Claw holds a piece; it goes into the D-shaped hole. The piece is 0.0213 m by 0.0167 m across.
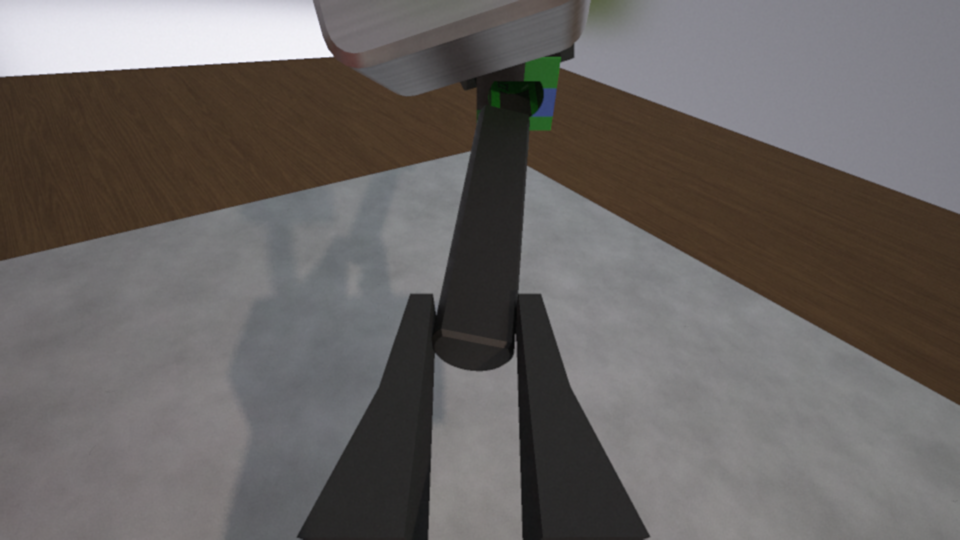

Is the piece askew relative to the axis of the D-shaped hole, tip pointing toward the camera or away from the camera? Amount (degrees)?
Away, 4°
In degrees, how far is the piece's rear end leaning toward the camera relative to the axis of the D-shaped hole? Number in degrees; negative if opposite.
4
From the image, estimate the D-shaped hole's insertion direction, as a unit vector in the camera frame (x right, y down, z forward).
[0.00, -0.79, 0.62]
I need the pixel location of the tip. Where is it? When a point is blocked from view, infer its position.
(503, 121)
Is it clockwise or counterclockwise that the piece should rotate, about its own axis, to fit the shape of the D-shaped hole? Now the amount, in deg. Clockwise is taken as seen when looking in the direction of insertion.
Counterclockwise, 11°
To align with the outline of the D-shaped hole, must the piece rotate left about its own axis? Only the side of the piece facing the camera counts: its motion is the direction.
Yes
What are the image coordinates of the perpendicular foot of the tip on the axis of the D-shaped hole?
(517, 107)
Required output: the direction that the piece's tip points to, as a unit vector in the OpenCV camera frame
[0.11, -0.75, 0.65]
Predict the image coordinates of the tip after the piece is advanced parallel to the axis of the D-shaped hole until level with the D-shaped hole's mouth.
(503, 111)
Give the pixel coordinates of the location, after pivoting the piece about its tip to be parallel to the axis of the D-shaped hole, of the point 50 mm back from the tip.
(508, 207)
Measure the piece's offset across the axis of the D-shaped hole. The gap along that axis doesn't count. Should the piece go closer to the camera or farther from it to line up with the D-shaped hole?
Closer
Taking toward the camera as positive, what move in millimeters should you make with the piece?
5.8 mm
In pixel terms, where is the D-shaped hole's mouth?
(516, 96)
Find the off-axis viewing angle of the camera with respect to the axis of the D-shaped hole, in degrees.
31°
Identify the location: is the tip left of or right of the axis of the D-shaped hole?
Left
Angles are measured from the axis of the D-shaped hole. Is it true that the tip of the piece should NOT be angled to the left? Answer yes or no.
no
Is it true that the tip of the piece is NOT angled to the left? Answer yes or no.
yes
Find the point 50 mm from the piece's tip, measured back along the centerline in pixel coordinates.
(492, 200)
